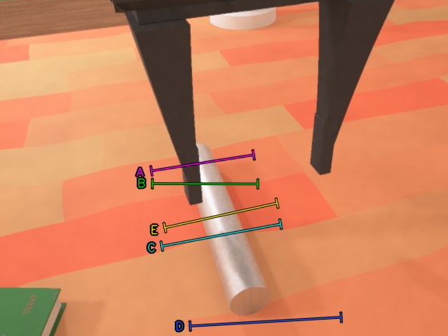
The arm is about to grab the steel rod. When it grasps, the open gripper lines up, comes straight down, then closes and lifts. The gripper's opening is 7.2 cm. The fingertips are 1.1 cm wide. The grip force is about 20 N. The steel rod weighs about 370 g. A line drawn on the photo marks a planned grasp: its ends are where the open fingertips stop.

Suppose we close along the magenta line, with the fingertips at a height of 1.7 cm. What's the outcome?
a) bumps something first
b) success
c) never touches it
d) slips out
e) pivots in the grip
d
